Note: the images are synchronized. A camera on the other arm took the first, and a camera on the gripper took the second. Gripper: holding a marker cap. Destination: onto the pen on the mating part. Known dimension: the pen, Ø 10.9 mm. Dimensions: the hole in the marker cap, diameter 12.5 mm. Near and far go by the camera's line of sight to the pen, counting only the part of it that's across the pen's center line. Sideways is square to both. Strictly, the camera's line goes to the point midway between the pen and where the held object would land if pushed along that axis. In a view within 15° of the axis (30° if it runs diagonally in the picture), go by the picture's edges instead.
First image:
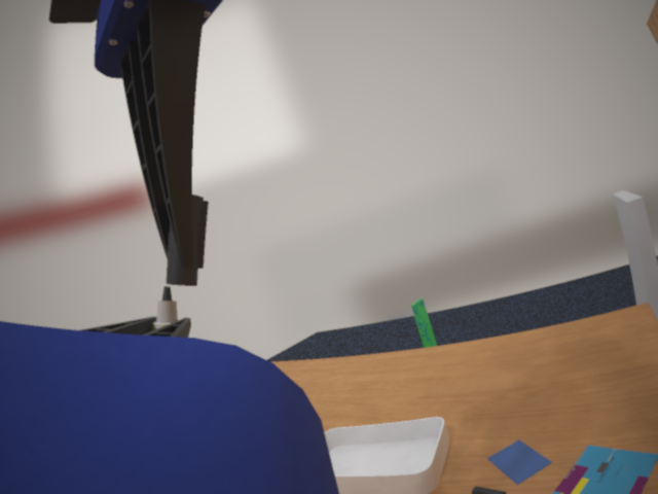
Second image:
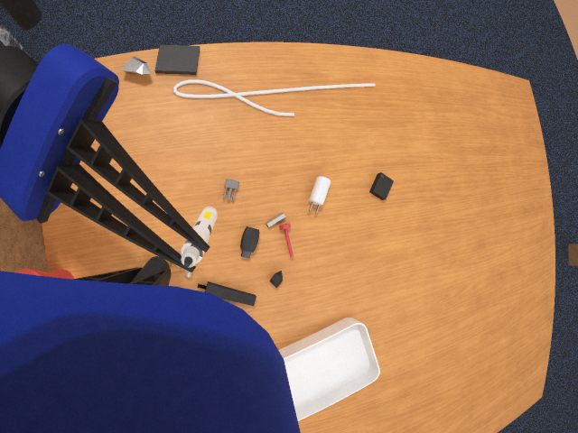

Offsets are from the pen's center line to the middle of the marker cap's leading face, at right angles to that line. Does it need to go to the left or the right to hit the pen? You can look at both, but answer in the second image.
right
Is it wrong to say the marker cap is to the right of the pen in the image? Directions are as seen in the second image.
Yes
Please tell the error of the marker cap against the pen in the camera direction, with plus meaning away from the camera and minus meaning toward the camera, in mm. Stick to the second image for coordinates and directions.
+10.6 mm
